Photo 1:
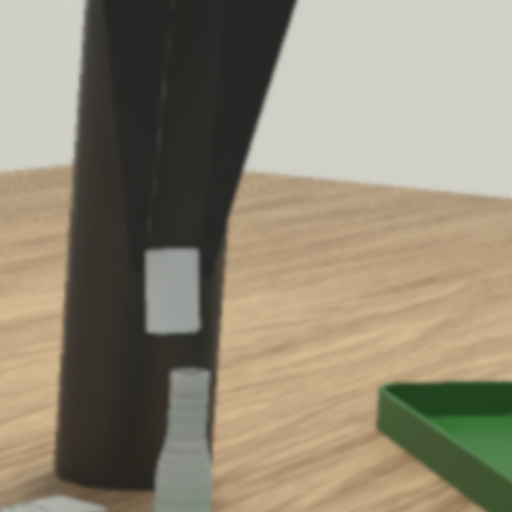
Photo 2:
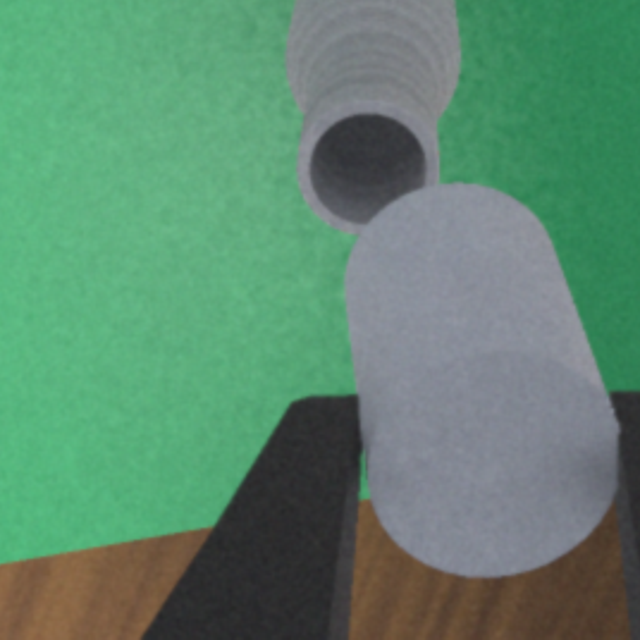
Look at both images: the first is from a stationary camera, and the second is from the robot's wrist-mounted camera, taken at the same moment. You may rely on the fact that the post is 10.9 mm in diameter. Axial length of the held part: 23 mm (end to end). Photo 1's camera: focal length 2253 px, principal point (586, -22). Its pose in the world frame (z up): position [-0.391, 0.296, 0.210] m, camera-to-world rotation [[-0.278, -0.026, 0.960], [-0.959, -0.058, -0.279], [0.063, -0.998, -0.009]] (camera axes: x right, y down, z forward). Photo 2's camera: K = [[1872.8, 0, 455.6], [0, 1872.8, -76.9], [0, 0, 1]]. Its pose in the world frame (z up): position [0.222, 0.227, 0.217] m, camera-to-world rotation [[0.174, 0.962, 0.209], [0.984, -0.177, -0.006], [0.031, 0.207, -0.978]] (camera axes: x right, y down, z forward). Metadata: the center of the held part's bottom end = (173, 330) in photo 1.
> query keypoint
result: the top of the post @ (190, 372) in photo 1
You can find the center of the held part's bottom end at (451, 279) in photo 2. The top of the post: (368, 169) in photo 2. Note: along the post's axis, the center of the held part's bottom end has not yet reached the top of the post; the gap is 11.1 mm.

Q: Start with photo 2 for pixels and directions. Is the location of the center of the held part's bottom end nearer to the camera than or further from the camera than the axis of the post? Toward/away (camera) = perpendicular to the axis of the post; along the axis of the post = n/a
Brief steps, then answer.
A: Photo 2: leading end at (451, 279), post at (368, 169)
Photo 1: leading end at (173, 330), post at (190, 372)
Let g be the gap along the axis, d the offset away from photo 2's camera, and s the offset to the right in photo 2
s ≈ 5.9 mm
In photo 2 it looks 7.5 mm out along the axis: 0.33 g + 0.94 d - 0.06 s = 7.5
In photo 1 it looks 11.7 mm out along the axis: 0.98 g + 0.19 d + 0.01 s = 11.7
Solving: g = 11.0 mm, d = 4.5 mm
Final answer: further
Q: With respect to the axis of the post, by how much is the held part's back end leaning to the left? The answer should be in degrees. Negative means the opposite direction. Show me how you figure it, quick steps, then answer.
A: Leading end at (451, 279)
20 mm back along its center line: (488, 434)
If it were straight, that would be at (460, 410)
The difference has a component of 27.3 px to the right
At about 16.63 px/mm, that's 27.3 / 16.63 = 1.6 mm
Its back end leans asin(1.6 / 20) = 5° that way, so its leading end points to the left
Final answer: -5
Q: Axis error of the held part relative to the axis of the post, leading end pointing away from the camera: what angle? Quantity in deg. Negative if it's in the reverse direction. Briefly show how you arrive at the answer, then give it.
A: Leading end at (451, 279)
20 mm back along its center line: (488, 434)
If it were straight, that would be at (460, 410)
The difference has a component of 25.0 px further from the camera
At about 15.36 px/mm, that's 25.0 / 15.36 = 1.6 mm
Its back end leans asin(1.6 / 20) = 5° that way, so its leading end points nearer to the camera
Final answer: -5
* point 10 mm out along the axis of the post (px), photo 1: (192, 337)
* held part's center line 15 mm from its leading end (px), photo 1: (172, 279)
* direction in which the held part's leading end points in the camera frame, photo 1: [0.03, 1.00, -0.06]
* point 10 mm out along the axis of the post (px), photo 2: (366, 217)
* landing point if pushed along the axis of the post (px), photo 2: (447, 222)
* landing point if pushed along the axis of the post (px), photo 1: (170, 368)
